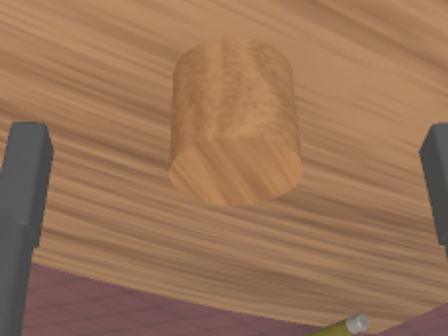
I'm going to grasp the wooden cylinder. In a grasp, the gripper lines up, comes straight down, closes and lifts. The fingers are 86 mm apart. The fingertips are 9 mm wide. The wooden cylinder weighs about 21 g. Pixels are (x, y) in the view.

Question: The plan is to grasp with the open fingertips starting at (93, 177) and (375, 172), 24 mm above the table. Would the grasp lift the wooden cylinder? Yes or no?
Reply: No
